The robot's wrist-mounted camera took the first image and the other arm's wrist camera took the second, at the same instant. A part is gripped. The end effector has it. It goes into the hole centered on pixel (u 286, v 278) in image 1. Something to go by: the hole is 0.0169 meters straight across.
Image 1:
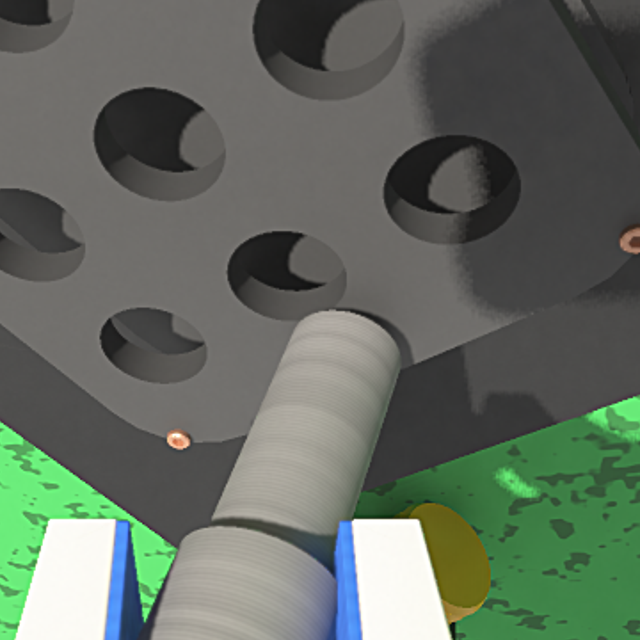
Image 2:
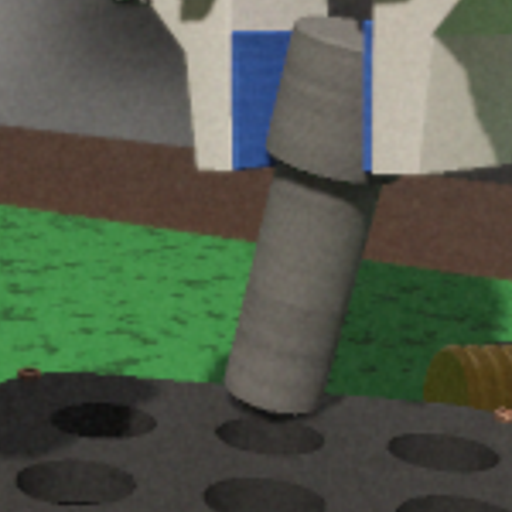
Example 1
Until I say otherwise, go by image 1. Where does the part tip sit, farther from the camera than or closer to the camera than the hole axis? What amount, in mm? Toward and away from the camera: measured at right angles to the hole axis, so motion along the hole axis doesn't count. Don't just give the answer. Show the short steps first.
Image 1: tip at (348, 345), hole at (286, 278)
Image 2: tip at (270, 397), hole at (270, 435)
Let g be the gap along the axis, d the offset away from image 1's camera, and s the offset to the right in image 1
s ≈ 9.9 mm
In image 1 it looks 8.4 mm out along the axis: 0.67 g + 0.74 d - 0.04 s = 8.4
In image 2 it looks 6.3 mm out along the axis: 0.94 g + 0.25 d + 0.22 s = 6.3
Solving: g = 1.6 mm, d = 10.4 mm
=> farther, 10.4 mm
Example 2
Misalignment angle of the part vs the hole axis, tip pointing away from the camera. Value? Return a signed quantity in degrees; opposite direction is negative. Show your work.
If it were straight, the part would be seen about 46° from end-on
It's seen about 46° from end-on
Its back end leans 46 - 46 = 0°
=> 0
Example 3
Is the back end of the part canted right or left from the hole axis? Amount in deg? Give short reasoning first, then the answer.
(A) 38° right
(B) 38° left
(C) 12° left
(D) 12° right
Tip at (348, 345)
30 mm back along its center line: (287, 505)
If it were straight, that would be at (334, 515)
The difference has a component of 47.7 px left
At about 7.93 px/mm, that's 47.7 / 7.93 = 6.0 mm
Its back end leans asin(6.0 / 30) = 12° that way, so its tip points right
=> C
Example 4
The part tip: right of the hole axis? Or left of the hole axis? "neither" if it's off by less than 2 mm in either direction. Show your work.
Tip at (348, 345), hole at (286, 278)
Gap along the axis ≈ 1.5 mm
Pushed straight in, it lands at (349, 338)
Its miss has a component of 68.7 px right
Scale that way ≈ 6.97 px/mm
Offset = 68.7 / 6.97 = 9.9 mm
=> right
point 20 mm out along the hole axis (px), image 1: (270, 384)
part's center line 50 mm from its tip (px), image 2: (347, 103)
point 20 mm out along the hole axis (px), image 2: (281, 311)
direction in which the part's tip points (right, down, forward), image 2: [-0.17, 0.88, 0.44]
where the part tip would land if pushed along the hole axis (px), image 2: (270, 406)
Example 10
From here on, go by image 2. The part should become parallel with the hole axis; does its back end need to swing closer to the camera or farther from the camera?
farther
